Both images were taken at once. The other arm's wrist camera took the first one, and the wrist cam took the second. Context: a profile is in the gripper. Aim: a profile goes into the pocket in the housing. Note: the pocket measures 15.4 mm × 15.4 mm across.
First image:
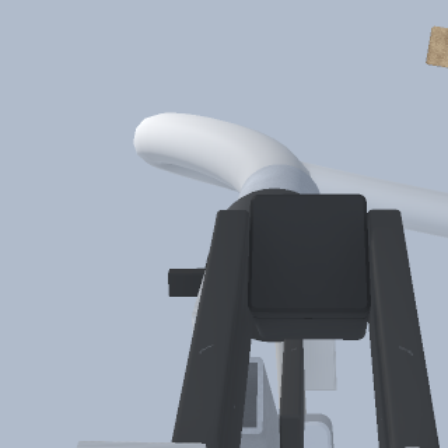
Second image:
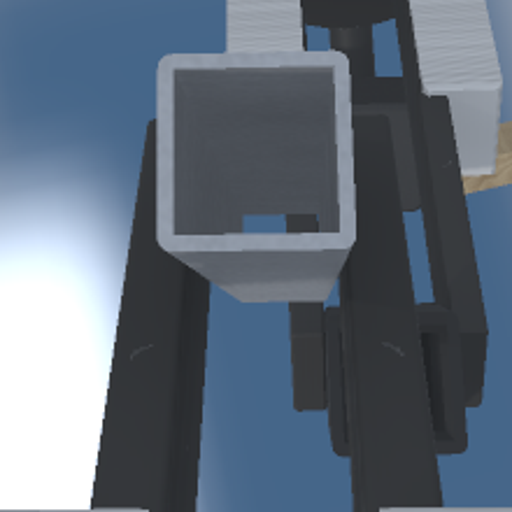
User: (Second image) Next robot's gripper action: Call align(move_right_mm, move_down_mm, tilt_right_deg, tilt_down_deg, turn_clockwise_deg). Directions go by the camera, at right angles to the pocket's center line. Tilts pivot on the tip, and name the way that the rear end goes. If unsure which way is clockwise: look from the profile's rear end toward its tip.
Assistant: align(18.5, 20.5, 0, 5, -1)
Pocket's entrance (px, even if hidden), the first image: (311,285)
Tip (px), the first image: (226,394)
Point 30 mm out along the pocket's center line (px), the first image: (314,314)
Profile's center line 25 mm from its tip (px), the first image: (237,416)
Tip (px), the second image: (281,254)
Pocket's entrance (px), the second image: (396,383)
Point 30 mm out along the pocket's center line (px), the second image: (411,406)
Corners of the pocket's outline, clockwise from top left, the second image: (346,335), (439,332), (446,432), (351,434)
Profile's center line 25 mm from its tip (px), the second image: (279,243)
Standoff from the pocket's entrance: 5.6 mm
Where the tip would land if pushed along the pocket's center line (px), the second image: (282,253)
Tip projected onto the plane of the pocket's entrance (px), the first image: (223,391)
